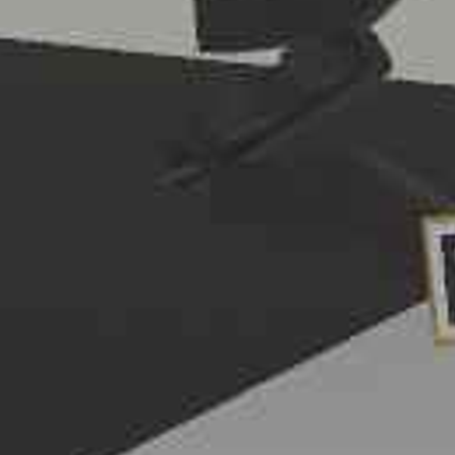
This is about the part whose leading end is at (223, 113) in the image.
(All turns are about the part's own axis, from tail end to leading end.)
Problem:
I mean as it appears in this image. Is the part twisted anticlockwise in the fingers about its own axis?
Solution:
Yes
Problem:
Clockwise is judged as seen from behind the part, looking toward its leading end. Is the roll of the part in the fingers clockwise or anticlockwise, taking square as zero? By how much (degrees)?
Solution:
Clockwise, 25 degrees
